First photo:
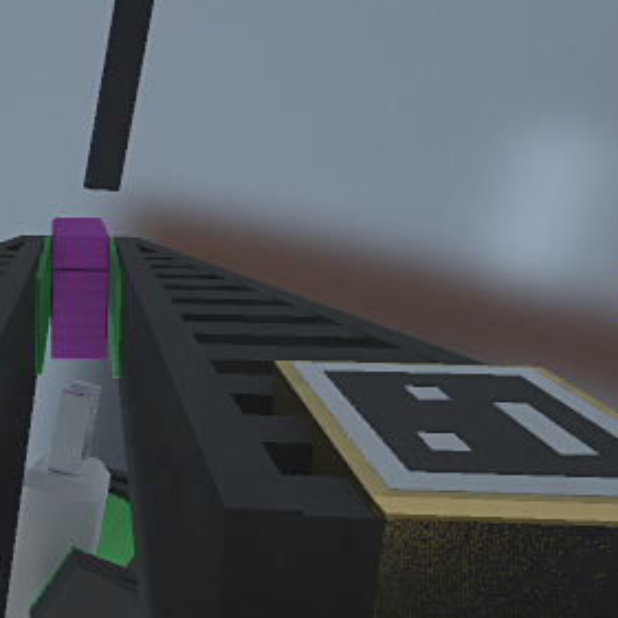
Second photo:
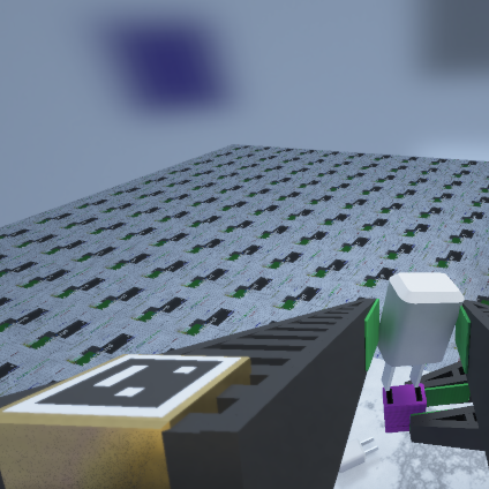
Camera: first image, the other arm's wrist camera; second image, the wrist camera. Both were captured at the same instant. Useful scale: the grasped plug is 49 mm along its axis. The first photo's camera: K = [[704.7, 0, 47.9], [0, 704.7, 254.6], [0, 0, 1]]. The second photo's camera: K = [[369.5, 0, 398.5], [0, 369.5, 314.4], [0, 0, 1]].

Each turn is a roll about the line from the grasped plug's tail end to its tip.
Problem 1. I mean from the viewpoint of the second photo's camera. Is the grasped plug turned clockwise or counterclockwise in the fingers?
counterclockwise
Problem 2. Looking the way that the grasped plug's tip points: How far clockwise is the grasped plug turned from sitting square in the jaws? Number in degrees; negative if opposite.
-23.0
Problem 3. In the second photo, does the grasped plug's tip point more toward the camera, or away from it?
away
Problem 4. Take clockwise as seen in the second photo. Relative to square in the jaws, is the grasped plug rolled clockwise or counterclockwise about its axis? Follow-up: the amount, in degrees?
counterclockwise, 23.0°
